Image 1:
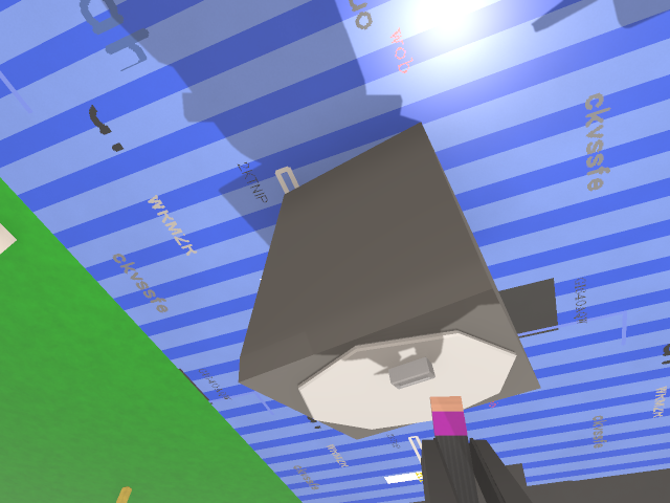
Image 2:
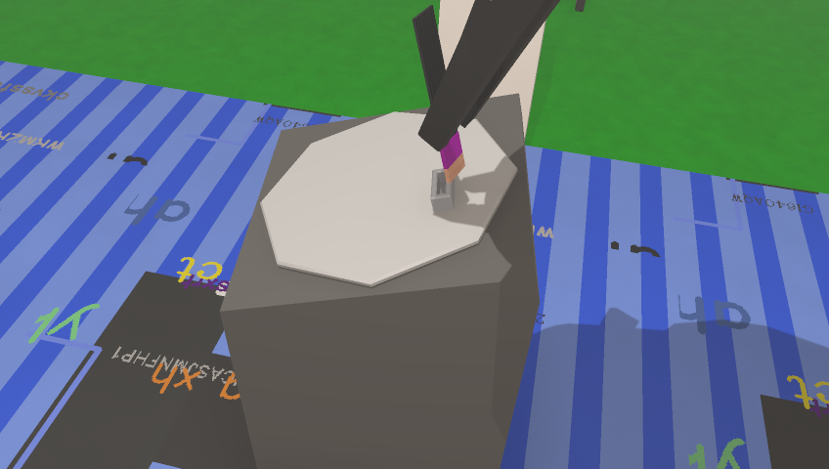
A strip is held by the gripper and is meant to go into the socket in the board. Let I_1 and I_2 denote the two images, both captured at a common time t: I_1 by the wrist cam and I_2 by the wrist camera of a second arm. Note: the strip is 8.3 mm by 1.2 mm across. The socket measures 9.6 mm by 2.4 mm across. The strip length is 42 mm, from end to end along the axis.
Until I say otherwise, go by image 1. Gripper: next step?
Tilt the strip's tail end 7° right and 2° to the near side, pivoting on its tip. Roll it 25° counterclockwise, as seen from its tail end. Move the strip 7.8 mm left and 8.2 mm to the far side. Then push it straight in.
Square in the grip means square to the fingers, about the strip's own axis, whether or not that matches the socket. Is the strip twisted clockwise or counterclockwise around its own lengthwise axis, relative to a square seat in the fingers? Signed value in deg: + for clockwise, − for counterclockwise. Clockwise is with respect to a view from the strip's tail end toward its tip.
-5
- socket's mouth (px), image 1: [413, 381]
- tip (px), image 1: [445, 397]
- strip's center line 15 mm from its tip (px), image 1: [454, 456]
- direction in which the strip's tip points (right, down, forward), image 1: [0.02, -0.79, 0.61]
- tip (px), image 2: [456, 174]
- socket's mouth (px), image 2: [441, 182]
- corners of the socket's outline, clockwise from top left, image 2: [437, 171], [445, 170], [445, 192], [436, 193]
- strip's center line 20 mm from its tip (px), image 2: [441, 102]
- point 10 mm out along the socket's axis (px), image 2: [434, 153]
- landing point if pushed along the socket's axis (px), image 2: [462, 201]
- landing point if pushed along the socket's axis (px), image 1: [436, 365]
